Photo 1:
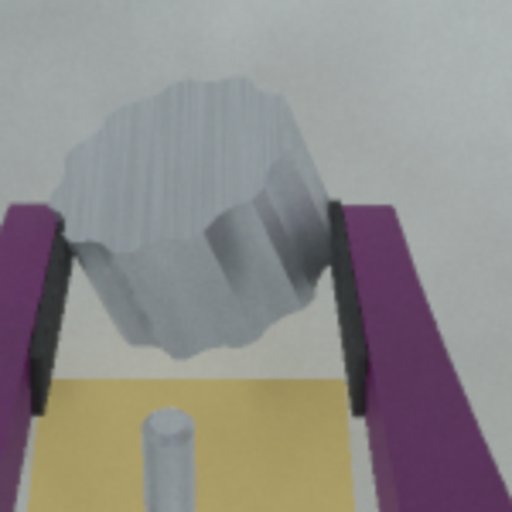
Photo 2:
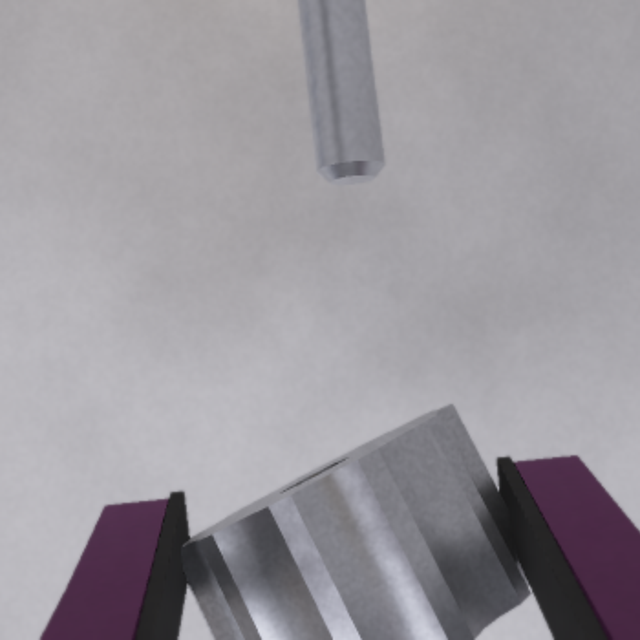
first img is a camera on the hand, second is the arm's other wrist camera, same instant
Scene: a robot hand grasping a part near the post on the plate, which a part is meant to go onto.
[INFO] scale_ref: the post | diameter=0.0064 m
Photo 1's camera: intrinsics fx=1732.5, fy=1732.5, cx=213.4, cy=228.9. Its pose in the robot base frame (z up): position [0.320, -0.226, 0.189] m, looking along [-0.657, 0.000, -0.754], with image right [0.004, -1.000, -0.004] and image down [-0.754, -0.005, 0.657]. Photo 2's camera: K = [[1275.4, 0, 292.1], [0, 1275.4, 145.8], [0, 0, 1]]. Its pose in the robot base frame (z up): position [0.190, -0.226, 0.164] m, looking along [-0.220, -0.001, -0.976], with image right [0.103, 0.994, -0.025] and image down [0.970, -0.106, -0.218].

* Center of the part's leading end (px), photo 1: (222, 266)
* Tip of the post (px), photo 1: (168, 421)
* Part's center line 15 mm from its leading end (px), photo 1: (171, 164)
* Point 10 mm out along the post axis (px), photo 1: (167, 362)
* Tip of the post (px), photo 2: (352, 180)
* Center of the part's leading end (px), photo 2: (313, 475)
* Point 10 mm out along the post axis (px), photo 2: (364, 289)
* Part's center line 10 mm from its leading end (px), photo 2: (367, 583)
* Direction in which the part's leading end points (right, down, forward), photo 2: [-0.45, -0.87, 0.19]
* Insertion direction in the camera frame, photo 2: [-0.10, -0.97, 0.22]
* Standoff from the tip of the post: 25.6 mm
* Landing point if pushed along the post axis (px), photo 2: (283, 186)
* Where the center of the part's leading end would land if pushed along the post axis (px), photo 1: (221, 426)
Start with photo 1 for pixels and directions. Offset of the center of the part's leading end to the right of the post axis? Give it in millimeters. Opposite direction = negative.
6.3
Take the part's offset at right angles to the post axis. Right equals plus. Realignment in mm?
-6.3 mm
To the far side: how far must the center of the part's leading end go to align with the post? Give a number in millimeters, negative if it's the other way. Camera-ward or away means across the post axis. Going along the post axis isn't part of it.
0.9
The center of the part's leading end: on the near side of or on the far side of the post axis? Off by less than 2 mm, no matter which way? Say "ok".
ok
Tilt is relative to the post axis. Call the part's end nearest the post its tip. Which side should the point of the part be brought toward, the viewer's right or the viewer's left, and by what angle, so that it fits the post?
The viewer's left, 21°
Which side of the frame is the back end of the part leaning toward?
Left
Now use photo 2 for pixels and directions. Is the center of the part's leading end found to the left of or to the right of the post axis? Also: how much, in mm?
Left, 6.3 mm
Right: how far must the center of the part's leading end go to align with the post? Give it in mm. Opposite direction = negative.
6.3
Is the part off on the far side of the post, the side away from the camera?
No
